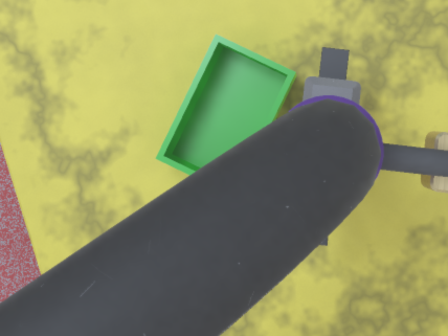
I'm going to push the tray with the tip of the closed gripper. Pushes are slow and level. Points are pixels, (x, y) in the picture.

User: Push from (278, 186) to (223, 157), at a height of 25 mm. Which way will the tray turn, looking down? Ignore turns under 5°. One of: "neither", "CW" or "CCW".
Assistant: CW
